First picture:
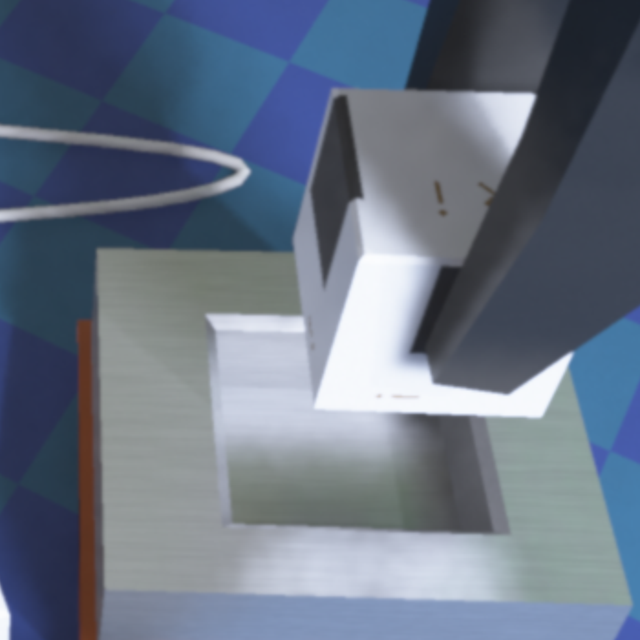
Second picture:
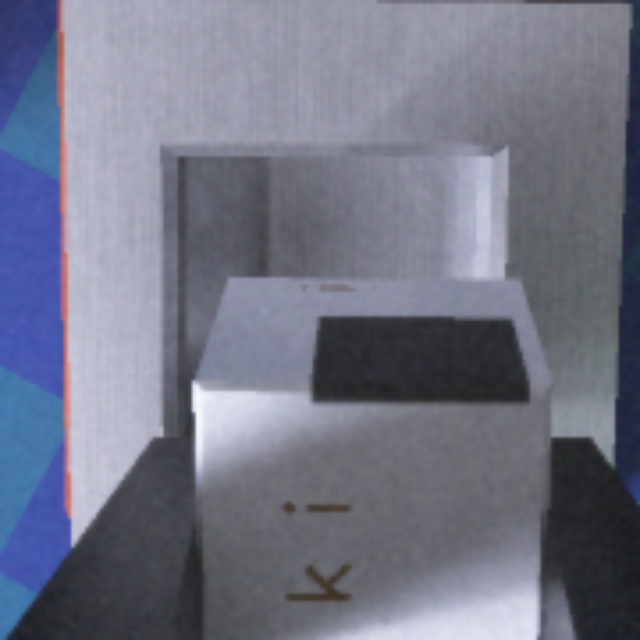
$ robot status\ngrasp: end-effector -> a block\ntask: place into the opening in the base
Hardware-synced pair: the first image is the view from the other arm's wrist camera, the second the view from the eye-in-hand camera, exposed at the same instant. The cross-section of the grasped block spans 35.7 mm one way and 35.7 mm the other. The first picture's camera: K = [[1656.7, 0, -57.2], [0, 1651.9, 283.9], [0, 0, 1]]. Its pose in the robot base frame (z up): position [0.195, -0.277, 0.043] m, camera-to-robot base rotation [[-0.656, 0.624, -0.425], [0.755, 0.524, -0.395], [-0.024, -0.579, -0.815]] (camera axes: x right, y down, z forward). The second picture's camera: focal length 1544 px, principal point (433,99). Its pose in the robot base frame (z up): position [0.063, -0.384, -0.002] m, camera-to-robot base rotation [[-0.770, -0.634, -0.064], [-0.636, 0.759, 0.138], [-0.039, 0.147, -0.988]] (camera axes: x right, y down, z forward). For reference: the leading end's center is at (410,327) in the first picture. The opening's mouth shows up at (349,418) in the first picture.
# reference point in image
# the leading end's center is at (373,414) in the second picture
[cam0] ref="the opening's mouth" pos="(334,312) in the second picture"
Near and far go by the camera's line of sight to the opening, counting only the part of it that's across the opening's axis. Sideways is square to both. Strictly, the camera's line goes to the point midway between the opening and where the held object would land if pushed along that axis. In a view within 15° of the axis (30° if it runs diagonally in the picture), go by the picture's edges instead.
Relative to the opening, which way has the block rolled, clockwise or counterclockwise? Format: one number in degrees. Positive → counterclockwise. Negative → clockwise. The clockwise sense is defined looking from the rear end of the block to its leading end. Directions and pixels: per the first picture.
0
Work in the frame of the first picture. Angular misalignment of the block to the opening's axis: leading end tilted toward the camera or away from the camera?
Away
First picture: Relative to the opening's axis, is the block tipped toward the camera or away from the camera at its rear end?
Toward
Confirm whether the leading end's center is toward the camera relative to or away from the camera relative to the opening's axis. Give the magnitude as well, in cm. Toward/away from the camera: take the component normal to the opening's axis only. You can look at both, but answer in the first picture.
Away, 0.67 cm
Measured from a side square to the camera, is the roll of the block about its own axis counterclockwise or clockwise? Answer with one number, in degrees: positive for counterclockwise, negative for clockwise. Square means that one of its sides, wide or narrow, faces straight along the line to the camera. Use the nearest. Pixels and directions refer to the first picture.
22
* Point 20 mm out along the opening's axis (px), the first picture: (369,343)
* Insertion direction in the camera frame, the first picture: [0.02, 0.68, 0.74]
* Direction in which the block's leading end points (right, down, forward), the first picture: [0.00, 0.64, 0.77]
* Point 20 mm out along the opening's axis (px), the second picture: (338,358)
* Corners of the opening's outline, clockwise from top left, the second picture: (176,158), (493,159), (486,459), (177,463)
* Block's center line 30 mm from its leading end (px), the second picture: (372,520)
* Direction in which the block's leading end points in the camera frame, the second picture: [-0.03, -0.17, 0.98]
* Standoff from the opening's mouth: 1.91 cm
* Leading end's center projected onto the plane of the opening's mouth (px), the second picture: (367,365)
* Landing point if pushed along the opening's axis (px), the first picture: (390,399)
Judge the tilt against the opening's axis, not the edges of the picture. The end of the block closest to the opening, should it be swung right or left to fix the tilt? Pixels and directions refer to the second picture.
It should be swung left.
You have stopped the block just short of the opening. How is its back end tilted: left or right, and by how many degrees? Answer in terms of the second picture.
Left, 3°
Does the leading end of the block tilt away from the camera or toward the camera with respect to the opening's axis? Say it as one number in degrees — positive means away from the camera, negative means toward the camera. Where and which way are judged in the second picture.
-1
